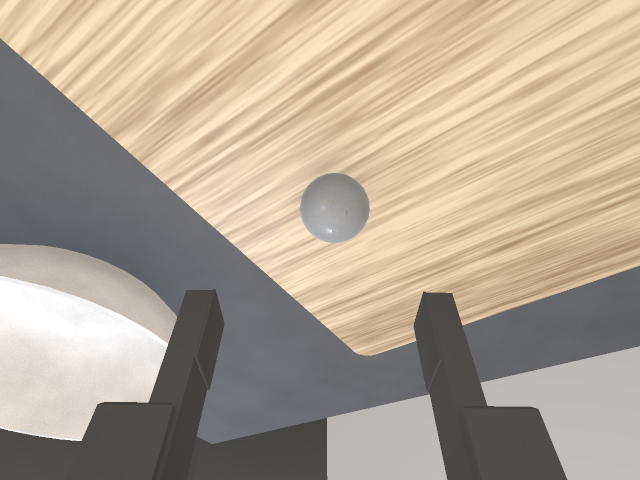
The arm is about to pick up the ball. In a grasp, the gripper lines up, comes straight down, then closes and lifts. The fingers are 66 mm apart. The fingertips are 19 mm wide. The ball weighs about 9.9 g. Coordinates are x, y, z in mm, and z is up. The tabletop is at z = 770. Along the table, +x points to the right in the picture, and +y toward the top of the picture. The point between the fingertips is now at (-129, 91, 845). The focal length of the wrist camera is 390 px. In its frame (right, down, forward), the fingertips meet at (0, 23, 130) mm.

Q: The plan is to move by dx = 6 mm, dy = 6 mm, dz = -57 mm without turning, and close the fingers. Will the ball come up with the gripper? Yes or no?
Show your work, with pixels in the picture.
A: Open fingertips: (257, 192) and (410, 194)
Their height above the table: 18 mm
Way in: clear.
The fingers overlap it by 13 mm from their tips.
Width at the pads: 30 mm
Once gripped, the pads press on it about 15° from head-on.
Weight: about 9.9 g
Center of mass: (334, 208), 8 mm horizontally from the middle of where it's gripped
The pads can hold that.
Answer: Yes
